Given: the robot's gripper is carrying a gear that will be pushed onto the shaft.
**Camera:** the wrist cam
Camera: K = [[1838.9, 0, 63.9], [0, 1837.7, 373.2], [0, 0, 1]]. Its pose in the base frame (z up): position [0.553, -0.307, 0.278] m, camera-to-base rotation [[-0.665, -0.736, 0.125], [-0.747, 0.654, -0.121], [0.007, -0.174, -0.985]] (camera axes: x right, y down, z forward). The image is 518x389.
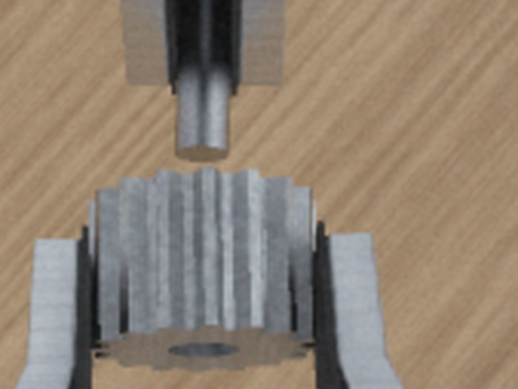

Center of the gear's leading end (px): (201, 201)
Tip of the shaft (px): (201, 154)
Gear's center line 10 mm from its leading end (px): (202, 303)
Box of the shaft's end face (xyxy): [174, 145, 229, 162]
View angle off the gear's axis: 73°
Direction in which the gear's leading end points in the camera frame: [0.00, -0.98, 0.20]
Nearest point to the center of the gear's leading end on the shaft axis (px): (199, 210)

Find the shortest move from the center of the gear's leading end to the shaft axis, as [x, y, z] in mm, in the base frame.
[-0.1, -0.1, -3.3]

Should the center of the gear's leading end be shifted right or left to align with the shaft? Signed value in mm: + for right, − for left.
-0.1

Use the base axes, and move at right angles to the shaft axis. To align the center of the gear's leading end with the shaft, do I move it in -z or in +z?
-z

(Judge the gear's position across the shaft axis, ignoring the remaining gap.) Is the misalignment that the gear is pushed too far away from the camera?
No

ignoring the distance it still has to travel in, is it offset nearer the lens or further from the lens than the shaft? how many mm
nearer the lens, 3.3 mm

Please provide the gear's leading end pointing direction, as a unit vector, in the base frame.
[0.75, -0.66, -0.02]

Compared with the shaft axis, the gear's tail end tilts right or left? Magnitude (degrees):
Right, 3°
